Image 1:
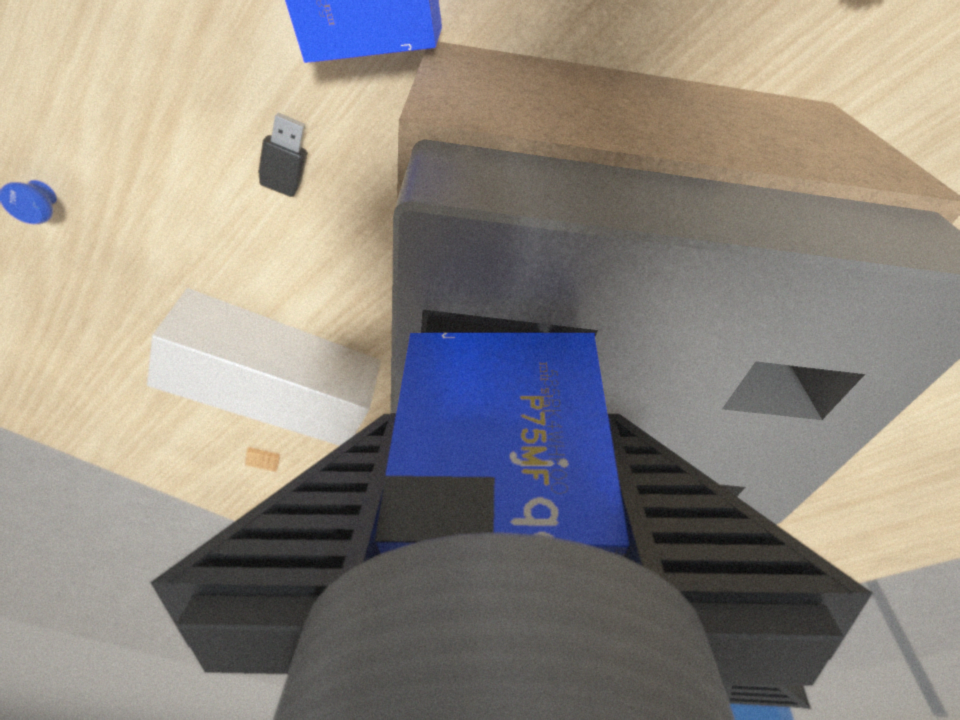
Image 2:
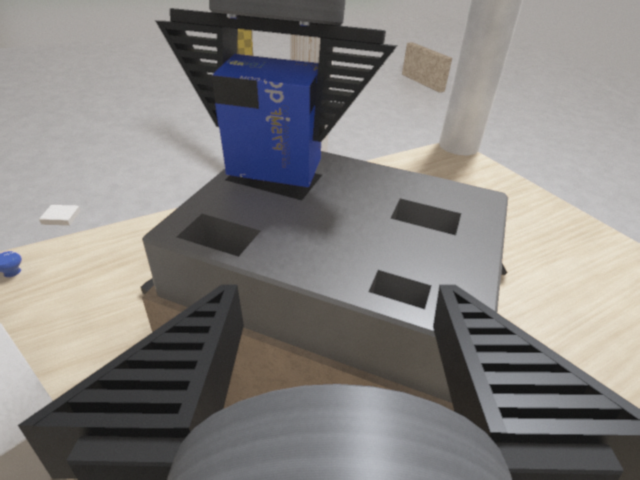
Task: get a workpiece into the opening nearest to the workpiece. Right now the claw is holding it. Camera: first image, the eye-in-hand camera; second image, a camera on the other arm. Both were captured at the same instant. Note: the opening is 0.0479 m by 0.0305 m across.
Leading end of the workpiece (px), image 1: [501, 370]
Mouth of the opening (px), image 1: [502, 359]
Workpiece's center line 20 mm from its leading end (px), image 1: [501, 430]
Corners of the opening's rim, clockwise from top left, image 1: [422, 309], [598, 330], [570, 402], [417, 386]
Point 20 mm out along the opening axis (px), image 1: [502, 413]
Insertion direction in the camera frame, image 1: [0.03, -0.70, 0.72]
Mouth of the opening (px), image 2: [274, 177]
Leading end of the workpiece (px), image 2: [274, 166]
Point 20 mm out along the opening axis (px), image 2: [273, 145]
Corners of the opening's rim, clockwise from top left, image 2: [224, 180], [250, 157], [322, 174], [301, 200]
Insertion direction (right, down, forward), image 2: [-0.05, 0.78, 0.62]
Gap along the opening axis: 6.0 mm
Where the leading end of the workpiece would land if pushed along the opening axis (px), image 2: [275, 175]
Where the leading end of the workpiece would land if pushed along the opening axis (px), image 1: [501, 355]
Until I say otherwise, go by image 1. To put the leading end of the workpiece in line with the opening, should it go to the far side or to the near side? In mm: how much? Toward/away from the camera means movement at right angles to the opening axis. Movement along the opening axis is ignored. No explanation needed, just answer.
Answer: 1.9 mm to the far side
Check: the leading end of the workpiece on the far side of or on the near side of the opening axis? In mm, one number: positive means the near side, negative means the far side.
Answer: 1.9
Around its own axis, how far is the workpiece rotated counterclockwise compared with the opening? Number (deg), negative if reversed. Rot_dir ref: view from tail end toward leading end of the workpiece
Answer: 9
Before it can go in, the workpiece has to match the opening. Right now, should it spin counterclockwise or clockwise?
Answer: clockwise
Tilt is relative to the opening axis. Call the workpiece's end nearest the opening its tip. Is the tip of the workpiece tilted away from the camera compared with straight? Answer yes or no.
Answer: no
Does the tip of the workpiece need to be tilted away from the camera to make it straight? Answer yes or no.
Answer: yes
